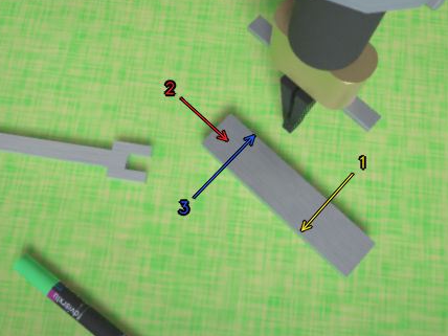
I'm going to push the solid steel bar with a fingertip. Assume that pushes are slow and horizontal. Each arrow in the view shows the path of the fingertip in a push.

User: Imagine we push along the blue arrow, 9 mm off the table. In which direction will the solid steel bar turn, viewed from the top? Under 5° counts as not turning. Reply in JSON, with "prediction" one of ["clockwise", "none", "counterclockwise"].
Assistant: {"prediction": "clockwise"}
